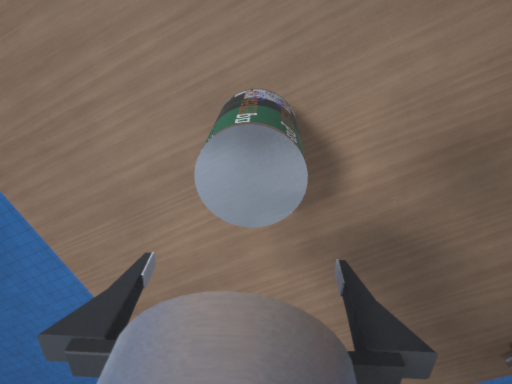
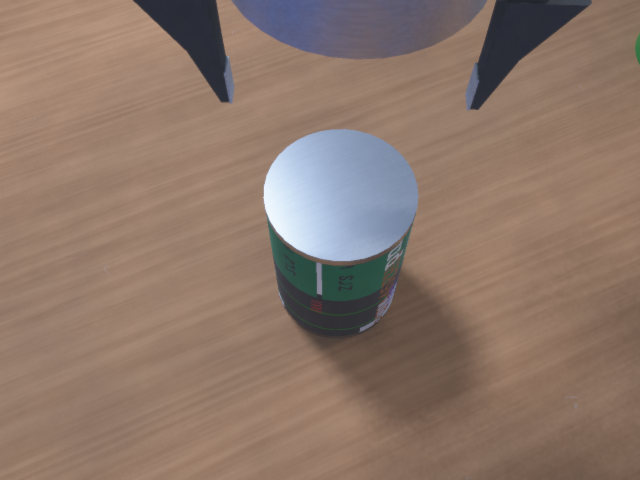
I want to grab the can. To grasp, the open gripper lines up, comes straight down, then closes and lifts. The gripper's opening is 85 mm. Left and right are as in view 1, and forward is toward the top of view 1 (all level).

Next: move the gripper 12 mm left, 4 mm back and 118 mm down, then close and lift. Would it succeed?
No

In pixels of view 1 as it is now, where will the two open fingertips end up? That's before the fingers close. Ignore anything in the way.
(184, 166) and (294, 170)
